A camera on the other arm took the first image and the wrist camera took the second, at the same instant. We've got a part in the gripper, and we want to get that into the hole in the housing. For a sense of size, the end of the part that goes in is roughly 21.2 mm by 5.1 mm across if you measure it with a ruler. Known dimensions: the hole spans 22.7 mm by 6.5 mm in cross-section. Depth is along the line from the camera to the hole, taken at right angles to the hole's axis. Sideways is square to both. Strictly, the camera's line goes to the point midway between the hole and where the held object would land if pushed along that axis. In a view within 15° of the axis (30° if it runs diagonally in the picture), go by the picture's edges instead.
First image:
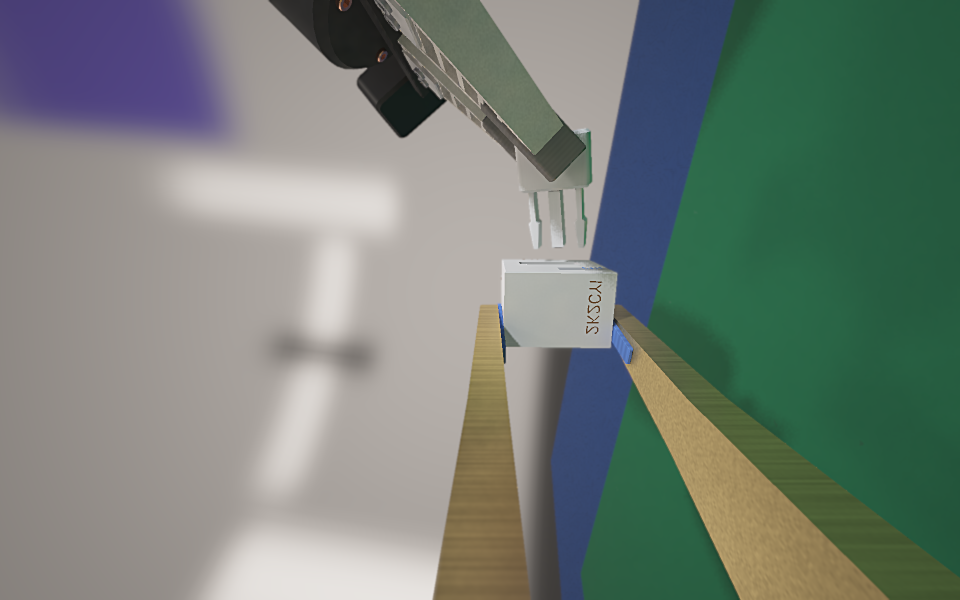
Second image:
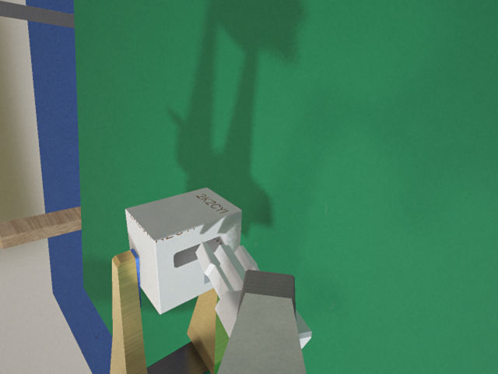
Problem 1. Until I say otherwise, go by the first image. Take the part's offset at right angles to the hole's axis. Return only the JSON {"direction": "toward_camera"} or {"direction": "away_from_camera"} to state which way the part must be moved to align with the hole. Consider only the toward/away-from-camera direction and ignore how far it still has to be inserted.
{"direction": "toward_camera"}
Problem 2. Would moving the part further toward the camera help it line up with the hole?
Yes
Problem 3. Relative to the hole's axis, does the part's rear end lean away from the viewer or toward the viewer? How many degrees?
13° toward
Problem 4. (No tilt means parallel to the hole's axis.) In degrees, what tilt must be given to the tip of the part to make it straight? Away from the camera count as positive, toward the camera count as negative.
-13°
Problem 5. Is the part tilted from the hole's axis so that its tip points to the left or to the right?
right
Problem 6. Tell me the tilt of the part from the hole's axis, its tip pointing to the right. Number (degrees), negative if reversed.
7
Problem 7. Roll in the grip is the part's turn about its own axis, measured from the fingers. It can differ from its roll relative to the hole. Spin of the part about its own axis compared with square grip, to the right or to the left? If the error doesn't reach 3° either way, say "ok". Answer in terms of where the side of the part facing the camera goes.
left
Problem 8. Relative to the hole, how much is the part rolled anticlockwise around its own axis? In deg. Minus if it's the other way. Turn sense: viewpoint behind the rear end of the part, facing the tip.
-24
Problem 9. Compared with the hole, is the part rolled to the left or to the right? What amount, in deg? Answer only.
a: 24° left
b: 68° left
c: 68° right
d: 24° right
a
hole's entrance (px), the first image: (549, 263)
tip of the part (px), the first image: (559, 246)
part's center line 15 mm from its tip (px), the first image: (556, 207)
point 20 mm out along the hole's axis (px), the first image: (551, 209)
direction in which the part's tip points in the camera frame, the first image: [0.16, 0.90, 0.41]
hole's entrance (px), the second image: (201, 250)
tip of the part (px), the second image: (220, 249)
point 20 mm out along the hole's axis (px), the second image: (234, 280)
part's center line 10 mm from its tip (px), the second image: (233, 269)
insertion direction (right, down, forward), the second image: [-0.63, -0.35, 0.69]
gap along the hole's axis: 6.2 mm
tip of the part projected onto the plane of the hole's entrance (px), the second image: (211, 241)
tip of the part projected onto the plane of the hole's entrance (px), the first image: (558, 262)
